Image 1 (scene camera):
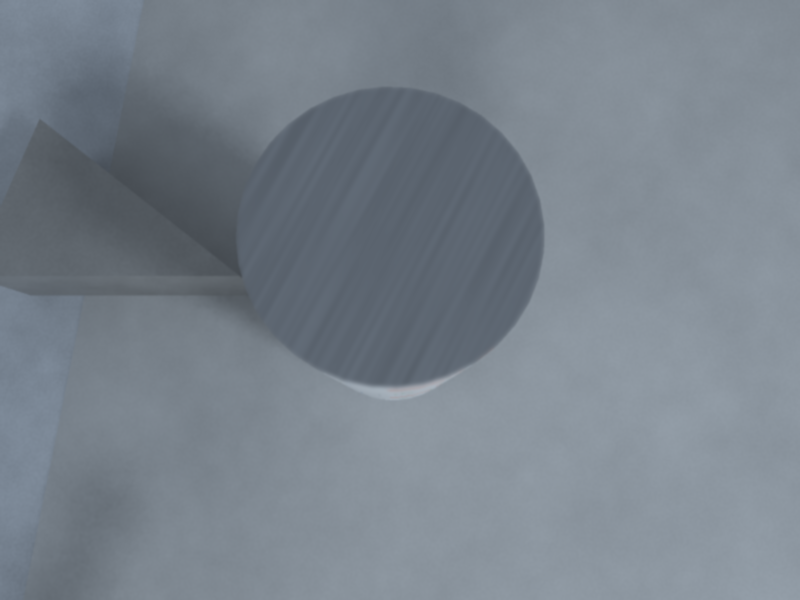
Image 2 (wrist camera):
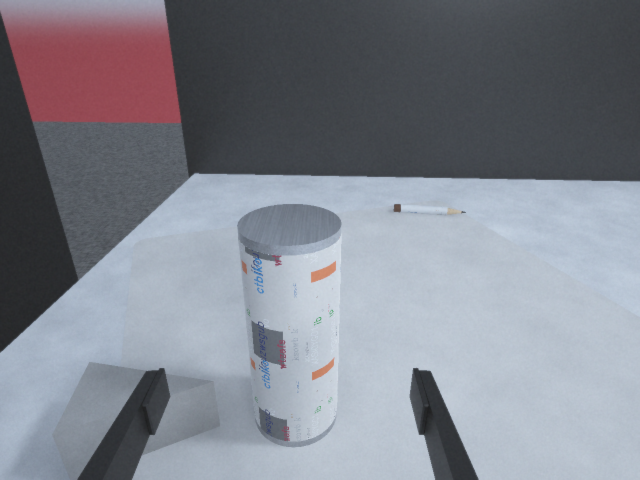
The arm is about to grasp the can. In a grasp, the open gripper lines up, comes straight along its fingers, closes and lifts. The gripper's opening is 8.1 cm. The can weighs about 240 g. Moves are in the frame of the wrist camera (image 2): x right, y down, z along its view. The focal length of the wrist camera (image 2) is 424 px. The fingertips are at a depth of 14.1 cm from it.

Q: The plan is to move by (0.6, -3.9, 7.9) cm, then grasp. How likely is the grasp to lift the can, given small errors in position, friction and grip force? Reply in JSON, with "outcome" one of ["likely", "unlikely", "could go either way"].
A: {"outcome": "could go either way"}

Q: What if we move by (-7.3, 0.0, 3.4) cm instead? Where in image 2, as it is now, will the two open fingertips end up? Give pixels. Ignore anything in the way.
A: (20, 354) and (216, 354)

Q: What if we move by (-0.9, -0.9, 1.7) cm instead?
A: (161, 342) and (378, 342)

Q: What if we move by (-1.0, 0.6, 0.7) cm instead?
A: (147, 392) and (378, 392)
